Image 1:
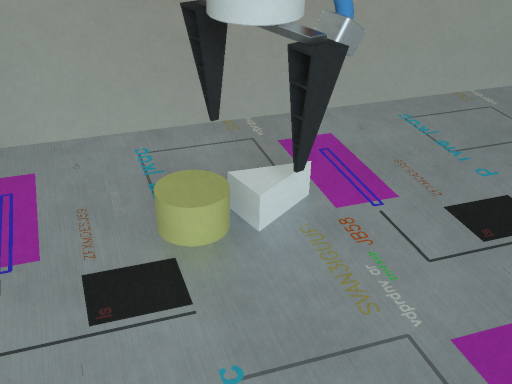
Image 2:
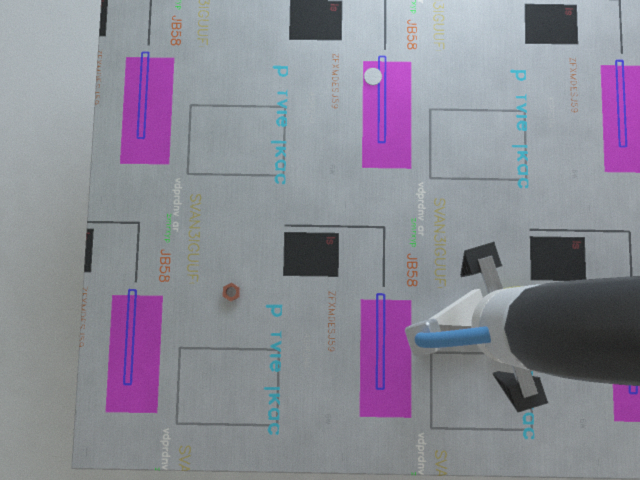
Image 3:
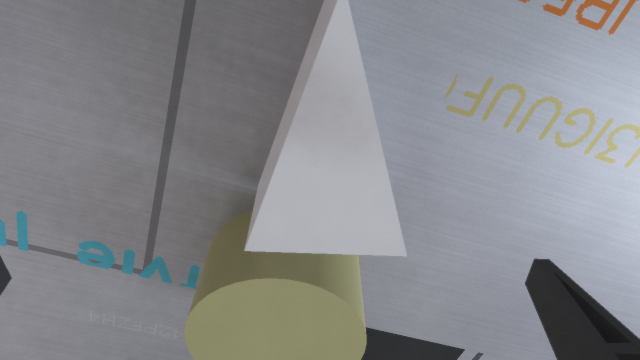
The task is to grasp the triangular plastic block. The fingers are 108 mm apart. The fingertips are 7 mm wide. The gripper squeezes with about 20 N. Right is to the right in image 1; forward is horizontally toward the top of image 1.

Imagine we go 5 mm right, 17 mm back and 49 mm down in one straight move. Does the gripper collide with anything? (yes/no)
no
